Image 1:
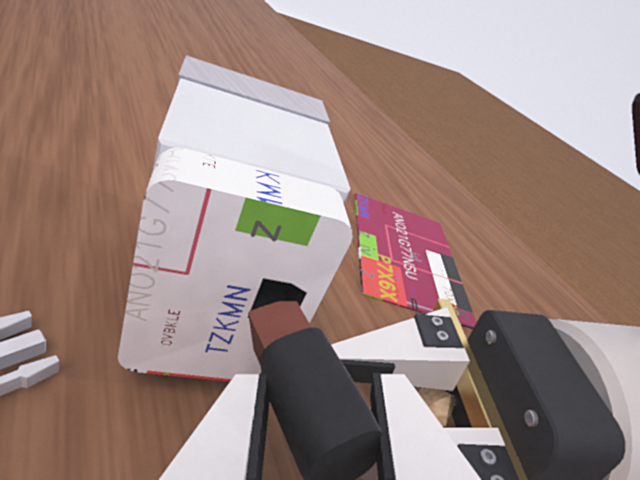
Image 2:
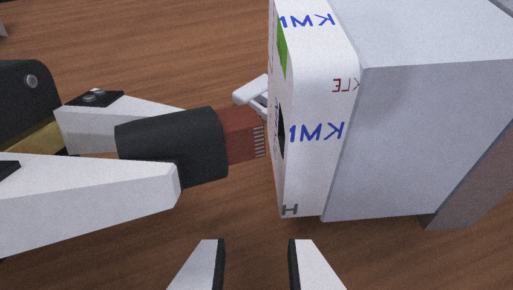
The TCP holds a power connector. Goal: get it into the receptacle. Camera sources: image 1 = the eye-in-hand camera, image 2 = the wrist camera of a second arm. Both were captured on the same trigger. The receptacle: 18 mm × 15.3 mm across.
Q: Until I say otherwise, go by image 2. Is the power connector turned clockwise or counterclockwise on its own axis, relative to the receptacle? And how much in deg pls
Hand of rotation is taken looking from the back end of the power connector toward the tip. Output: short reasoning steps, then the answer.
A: Across its tip, its midline runs from (255, 109) to (258, 153)
Matched to the receptacle, that would run from (258, 114) to (255, 148)
So it's rolled about 21° counterclockwise
Answer: Counterclockwise, 21°

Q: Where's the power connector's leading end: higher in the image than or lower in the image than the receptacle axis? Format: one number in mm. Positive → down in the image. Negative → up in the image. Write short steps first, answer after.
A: Tip at (257, 132), receptacle at (281, 133)
Gap along the axis ≈ 8.7 mm
Pushed straight in, it lands at (280, 130)
Its miss has a component of 3.1 px up in the image
Scale that way ≈ 2.74 px/mm
Offset = 3.1 / 2.74 = 1.1 mm
Answer: -1.1

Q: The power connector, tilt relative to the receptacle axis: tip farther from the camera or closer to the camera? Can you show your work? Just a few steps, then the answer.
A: If it were straight, the power connector would be seen about 87° from end-on
It's seen about 71° from end-on
Its back end leans 87 - 71 = 16° closer to the camera, so its tip points farther from the camera
Answer: Farther

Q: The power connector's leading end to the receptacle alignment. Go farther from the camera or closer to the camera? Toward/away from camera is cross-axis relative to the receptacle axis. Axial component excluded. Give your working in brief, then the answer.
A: Image 2: tip at (257, 132), receptacle at (281, 133)
Image 1: tip at (274, 322), receptacle at (278, 302)
Let g be the gap along the axis, d the offset away from image 2's camera, and s the offset downward in image 2
s ≈ -1.1 mm
In image 2 it looks 8.8 mm out along the axis: 0.99 g + 0.13 d = 8.8
In image 1 it looks -1.7 mm across the axis (right is positive): -0.9 d + 0.43 s = -1.7
Solving: g = 8.7 mm, d = 1.4 mm
Answer: Closer
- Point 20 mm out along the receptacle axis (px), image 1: (282, 353)
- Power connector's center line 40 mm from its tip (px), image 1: (334, 442)
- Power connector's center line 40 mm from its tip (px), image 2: (143, 159)
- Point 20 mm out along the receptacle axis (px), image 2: (226, 137)
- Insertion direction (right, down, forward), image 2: [1.00, -0.07, 0.04]
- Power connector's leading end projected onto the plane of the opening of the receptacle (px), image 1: (272, 301)
